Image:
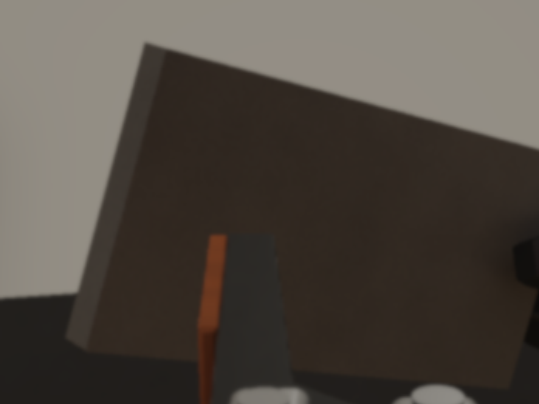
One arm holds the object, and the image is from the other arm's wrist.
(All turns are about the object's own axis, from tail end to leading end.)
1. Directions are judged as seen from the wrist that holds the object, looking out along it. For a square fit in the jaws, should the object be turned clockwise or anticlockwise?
clockwise
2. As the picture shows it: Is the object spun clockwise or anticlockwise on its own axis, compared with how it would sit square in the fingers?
clockwise
